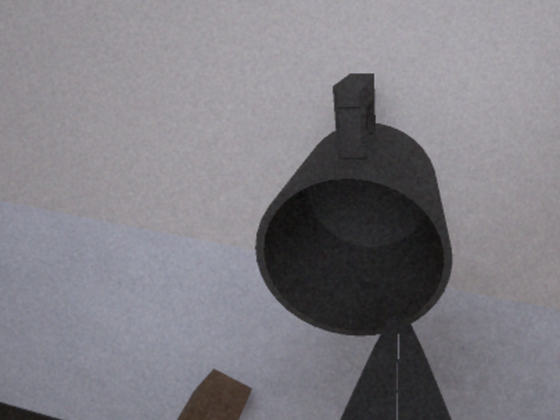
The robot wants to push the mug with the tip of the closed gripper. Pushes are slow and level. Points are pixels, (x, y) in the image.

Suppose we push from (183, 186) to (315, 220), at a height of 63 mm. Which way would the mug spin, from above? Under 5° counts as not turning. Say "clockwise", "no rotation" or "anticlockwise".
no rotation

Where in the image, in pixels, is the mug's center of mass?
(364, 204)
